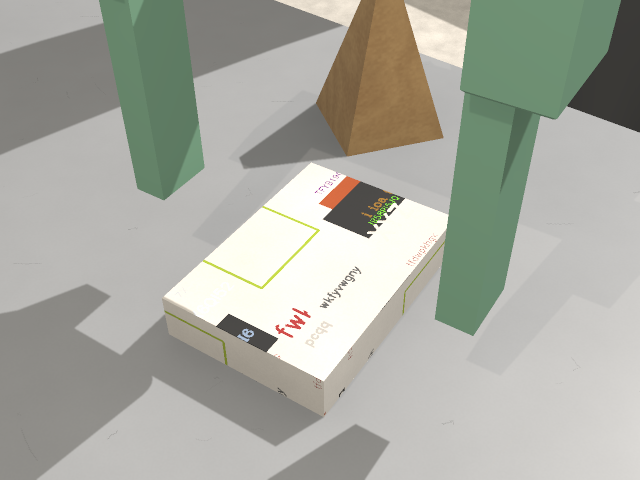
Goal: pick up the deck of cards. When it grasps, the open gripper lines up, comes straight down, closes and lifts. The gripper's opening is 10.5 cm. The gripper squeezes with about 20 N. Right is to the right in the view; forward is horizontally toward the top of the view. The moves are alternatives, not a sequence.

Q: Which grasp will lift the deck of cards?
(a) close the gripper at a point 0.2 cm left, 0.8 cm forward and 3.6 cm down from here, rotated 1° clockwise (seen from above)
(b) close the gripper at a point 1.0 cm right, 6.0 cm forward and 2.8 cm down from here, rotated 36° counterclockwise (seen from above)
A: (a)

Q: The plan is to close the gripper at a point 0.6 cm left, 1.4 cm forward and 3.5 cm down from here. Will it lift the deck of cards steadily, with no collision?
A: Yes

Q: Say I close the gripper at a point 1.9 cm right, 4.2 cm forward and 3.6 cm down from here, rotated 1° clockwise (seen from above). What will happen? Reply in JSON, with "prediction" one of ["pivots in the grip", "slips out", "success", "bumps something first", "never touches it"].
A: {"prediction": "success"}

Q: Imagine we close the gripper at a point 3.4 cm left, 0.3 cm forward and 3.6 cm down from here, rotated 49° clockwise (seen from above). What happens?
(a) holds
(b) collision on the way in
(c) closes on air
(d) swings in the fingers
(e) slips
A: e

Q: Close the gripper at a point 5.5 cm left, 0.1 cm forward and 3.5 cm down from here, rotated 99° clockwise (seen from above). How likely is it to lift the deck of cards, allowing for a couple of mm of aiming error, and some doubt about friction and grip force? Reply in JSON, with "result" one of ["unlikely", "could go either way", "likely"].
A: {"result": "unlikely"}

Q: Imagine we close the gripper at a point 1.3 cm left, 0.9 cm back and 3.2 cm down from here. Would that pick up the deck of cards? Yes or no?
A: Yes
